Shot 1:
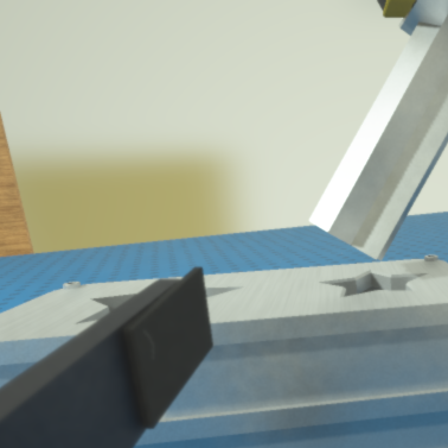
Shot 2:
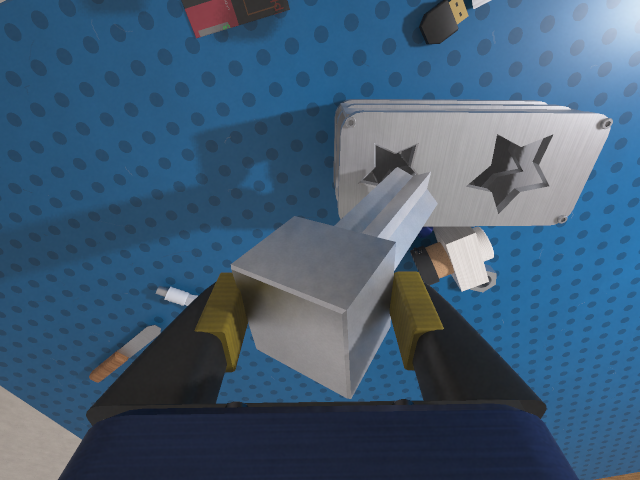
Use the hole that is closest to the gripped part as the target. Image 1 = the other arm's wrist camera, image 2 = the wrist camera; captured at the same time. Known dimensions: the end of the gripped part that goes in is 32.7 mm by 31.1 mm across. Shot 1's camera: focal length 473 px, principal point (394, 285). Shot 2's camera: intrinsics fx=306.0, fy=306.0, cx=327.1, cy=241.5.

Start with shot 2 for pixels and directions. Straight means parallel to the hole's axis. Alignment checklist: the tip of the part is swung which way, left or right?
right
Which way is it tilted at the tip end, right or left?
right
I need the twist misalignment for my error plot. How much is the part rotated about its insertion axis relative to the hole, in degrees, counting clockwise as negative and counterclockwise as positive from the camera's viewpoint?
4°
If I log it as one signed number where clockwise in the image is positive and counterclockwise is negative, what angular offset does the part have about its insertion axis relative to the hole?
-4°
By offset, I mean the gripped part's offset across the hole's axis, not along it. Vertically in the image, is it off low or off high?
Low
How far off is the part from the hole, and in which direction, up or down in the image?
6 mm down
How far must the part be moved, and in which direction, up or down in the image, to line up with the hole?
6 mm up
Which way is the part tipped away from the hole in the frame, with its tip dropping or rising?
rising
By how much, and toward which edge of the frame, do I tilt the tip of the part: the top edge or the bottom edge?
4° toward the bottom edge
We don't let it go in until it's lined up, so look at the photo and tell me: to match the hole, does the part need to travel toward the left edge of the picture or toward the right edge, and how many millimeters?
Toward the left edge, 9 mm
